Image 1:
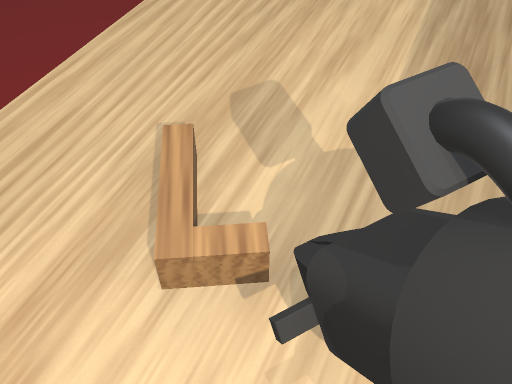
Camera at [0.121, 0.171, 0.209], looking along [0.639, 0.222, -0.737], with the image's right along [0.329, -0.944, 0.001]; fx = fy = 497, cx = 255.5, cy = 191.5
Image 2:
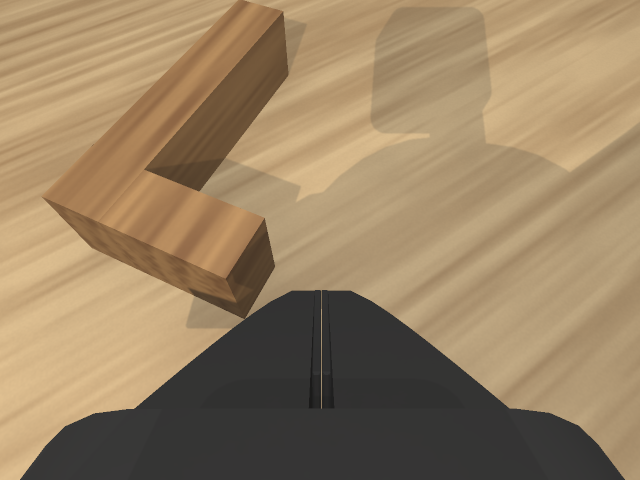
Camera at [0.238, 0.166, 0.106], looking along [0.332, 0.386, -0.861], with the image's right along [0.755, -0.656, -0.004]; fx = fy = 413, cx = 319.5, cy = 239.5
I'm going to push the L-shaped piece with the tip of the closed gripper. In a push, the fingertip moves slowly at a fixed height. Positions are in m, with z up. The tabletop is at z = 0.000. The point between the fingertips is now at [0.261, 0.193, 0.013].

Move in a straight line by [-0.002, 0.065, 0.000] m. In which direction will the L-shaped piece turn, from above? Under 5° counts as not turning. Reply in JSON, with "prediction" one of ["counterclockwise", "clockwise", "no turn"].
{"prediction": "clockwise"}

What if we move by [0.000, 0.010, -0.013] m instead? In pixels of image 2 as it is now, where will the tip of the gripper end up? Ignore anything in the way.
[296, 301]

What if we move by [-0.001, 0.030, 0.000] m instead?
[243, 231]
